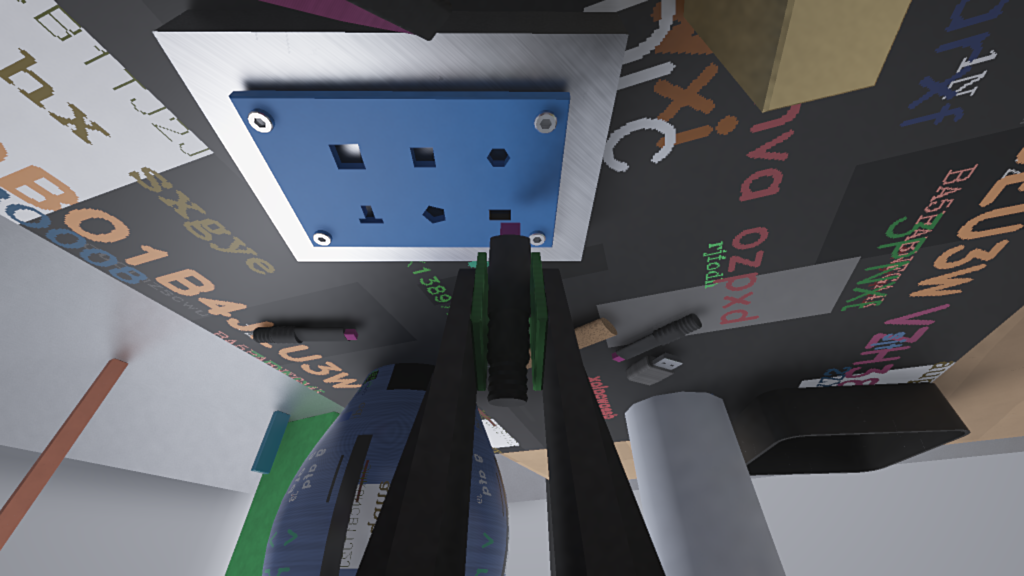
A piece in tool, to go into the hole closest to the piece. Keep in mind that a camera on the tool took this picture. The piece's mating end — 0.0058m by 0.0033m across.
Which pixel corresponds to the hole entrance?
[500, 214]
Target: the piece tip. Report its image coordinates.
[510, 225]
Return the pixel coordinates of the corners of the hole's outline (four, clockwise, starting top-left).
[489, 209], [510, 209], [510, 220], [489, 220]
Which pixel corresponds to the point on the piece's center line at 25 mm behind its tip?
[509, 301]
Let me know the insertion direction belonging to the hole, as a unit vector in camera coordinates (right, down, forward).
[0.00, -0.78, 0.63]
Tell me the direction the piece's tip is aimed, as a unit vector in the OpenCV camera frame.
[0.01, -0.85, 0.52]
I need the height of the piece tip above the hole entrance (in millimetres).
6.3
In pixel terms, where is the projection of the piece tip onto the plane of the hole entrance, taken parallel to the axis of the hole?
[510, 211]
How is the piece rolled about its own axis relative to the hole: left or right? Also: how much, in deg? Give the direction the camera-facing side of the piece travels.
0 degrees
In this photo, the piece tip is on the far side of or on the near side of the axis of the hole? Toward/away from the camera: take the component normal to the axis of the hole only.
Near side
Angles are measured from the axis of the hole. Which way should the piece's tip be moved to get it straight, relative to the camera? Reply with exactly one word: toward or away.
away
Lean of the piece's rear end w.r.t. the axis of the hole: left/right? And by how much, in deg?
1 degree left
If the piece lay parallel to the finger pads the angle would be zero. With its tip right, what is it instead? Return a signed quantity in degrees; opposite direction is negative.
1
